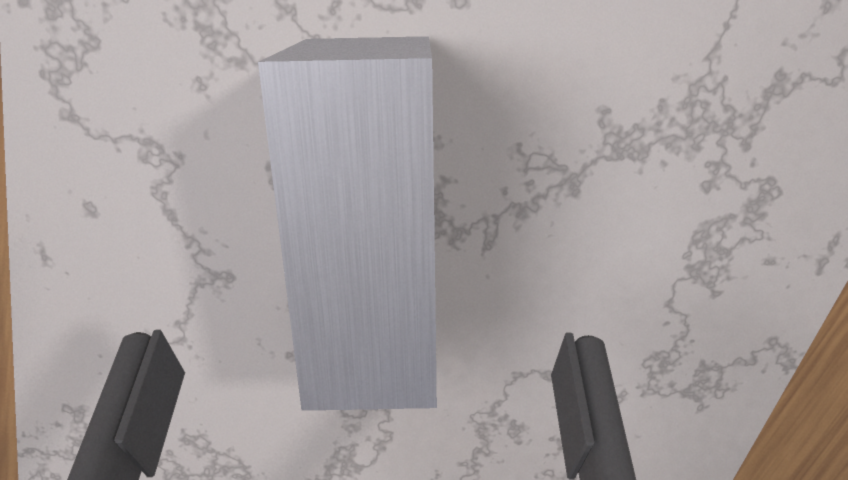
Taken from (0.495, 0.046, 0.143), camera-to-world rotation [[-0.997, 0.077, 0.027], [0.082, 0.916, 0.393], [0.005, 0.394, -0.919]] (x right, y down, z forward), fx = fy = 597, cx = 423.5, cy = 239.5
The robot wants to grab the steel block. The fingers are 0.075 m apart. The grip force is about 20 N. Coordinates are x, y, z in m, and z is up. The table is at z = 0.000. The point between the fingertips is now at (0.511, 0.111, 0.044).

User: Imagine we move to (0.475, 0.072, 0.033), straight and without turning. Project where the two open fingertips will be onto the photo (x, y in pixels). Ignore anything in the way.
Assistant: (333, 126) and (737, 130)

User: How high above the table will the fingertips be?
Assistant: 0.033 m

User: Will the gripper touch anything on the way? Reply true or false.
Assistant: true

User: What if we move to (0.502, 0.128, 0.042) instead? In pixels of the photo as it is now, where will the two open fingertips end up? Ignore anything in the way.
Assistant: (237, 408) and (594, 411)

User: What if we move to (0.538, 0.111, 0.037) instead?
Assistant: (60, 340) and (420, 342)

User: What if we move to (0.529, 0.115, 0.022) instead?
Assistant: (138, 315) and (460, 317)
